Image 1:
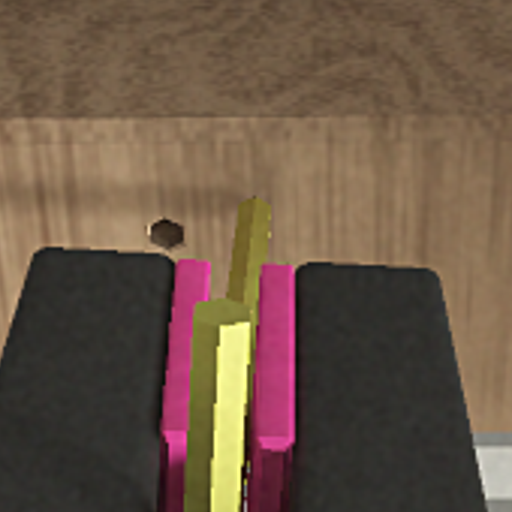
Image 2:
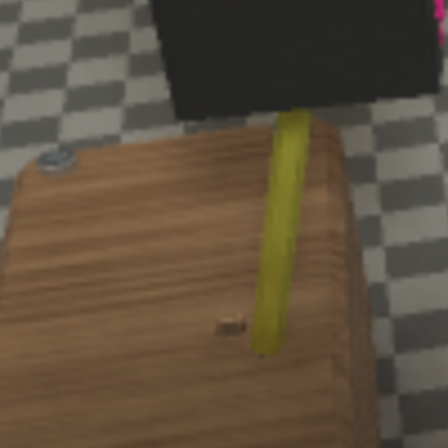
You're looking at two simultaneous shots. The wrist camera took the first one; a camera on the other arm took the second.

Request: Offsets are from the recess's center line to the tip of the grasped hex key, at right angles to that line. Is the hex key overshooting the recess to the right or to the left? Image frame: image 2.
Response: right
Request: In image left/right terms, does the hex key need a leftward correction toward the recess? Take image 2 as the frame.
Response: Yes
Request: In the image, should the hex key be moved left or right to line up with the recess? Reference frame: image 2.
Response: Left
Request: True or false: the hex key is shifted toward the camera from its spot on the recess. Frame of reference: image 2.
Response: True
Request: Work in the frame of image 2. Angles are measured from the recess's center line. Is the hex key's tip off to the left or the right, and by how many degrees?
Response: The left, 15°
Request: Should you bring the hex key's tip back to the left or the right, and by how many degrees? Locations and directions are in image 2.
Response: The right, 15°
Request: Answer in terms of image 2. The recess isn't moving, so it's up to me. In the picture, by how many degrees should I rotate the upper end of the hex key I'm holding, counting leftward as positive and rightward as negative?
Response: 15°
